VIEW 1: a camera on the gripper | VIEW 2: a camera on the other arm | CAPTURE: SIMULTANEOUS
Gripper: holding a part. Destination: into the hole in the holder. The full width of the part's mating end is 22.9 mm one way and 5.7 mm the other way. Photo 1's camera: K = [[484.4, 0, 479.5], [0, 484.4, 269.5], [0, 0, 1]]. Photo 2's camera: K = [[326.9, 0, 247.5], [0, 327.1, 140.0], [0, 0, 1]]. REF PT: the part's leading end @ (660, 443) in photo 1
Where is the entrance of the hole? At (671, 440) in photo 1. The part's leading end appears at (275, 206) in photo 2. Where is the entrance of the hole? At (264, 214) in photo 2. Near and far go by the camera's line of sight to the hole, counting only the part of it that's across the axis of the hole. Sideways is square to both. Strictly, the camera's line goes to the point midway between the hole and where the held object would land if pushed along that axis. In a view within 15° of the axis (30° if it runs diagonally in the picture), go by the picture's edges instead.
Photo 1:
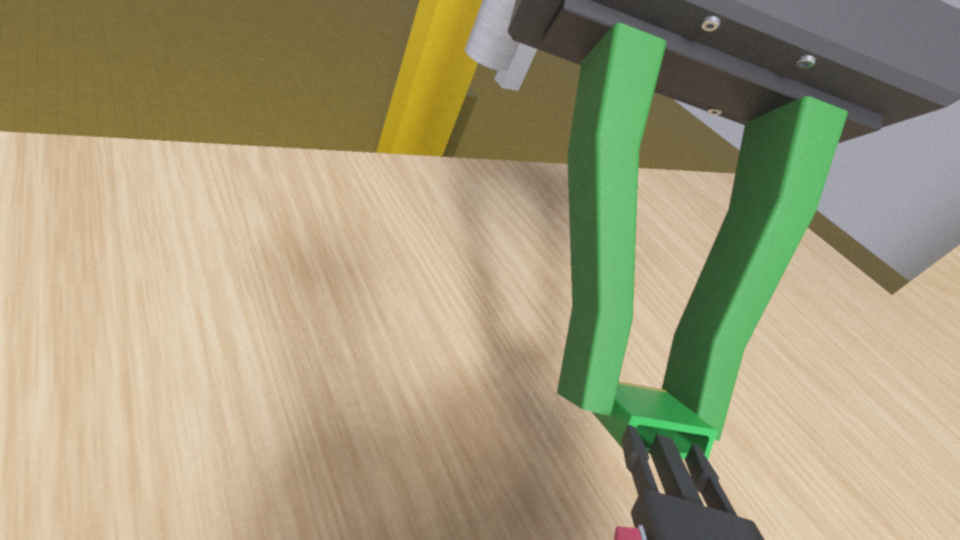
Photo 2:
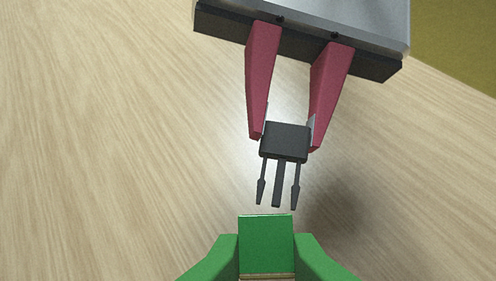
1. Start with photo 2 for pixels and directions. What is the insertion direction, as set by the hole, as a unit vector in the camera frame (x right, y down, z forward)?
[0.03, 0.98, -0.17]
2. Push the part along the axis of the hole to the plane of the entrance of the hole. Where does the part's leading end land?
(275, 214)
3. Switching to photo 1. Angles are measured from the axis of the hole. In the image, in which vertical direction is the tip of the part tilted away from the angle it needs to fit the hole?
Up
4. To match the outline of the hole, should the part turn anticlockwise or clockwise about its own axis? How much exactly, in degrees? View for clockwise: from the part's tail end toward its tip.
Anticlockwise, 2°
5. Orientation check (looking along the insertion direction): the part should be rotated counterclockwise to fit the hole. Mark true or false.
True
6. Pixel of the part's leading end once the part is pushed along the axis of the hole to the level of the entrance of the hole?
(653, 436)
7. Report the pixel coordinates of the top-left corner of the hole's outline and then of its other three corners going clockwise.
(636, 423), (710, 436), (704, 456), (630, 445)
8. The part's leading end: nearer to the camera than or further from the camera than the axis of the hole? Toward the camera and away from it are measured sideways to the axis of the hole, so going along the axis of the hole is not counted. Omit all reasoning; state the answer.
Nearer
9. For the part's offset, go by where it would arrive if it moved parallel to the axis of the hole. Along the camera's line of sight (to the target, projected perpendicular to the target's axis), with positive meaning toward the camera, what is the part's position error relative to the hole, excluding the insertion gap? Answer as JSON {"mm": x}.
{"mm": 5.0}
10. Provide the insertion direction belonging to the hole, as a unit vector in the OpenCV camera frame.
[-0.15, -0.16, 0.98]
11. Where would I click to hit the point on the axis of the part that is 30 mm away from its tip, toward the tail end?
(697, 530)
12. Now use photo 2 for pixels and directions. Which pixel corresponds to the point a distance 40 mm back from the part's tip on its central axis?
(285, 135)
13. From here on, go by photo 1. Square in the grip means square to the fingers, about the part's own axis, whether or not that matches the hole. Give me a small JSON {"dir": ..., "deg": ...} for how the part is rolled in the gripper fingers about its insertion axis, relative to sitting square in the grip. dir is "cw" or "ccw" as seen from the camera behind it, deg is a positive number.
{"dir": "cw", "deg": 13}
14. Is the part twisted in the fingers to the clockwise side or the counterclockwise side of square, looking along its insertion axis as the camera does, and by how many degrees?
the clockwise side, 13 degrees
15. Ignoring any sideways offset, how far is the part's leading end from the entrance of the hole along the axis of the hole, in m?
0.0038 m
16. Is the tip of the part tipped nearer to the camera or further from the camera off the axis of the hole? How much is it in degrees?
Further, 5°
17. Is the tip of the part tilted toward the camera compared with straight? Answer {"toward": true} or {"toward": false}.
{"toward": false}
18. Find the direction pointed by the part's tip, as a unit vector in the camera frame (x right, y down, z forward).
[0.09, -0.28, 0.96]
